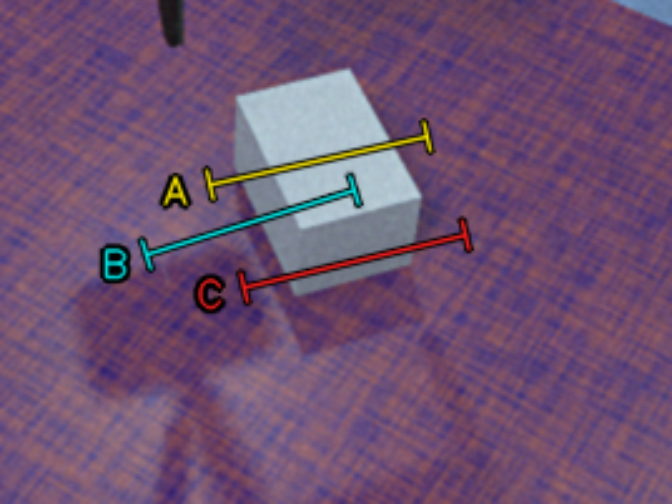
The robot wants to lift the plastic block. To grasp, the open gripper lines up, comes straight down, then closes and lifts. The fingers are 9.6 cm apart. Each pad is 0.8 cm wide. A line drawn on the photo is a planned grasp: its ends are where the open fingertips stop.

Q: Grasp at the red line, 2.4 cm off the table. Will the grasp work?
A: No
